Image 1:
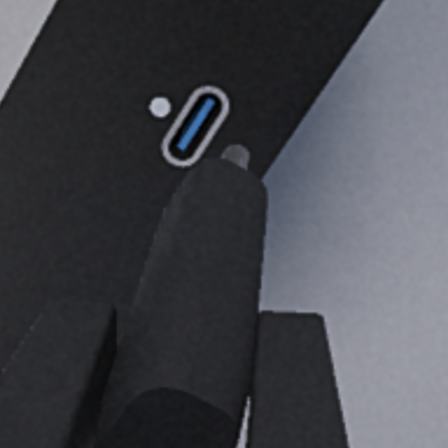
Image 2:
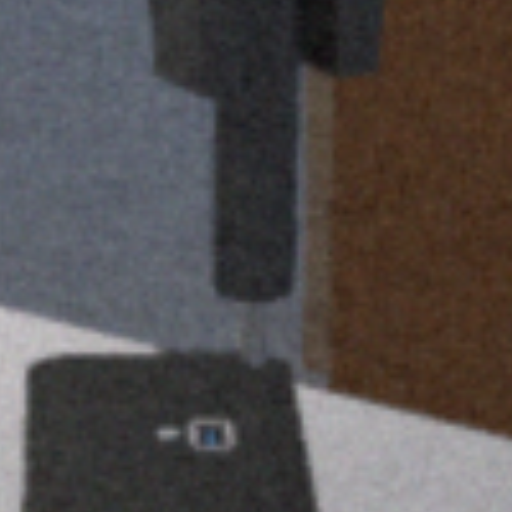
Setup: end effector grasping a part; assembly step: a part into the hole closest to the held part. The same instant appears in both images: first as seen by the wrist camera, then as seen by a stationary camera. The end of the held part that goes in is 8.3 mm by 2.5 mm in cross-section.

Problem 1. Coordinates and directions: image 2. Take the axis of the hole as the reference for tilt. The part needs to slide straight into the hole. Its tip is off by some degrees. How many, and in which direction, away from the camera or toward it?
3 degrees, away from the camera.

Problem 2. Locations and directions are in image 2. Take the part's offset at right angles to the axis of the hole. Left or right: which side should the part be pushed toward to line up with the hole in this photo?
left

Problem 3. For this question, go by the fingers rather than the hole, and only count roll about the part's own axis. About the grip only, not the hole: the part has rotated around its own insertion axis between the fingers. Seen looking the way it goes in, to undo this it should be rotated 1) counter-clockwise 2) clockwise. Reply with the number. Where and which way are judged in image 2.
1

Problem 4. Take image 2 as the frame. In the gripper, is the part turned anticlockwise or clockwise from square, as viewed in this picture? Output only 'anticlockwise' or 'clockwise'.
clockwise

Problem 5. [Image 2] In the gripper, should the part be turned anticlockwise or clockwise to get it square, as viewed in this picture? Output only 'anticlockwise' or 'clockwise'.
anticlockwise
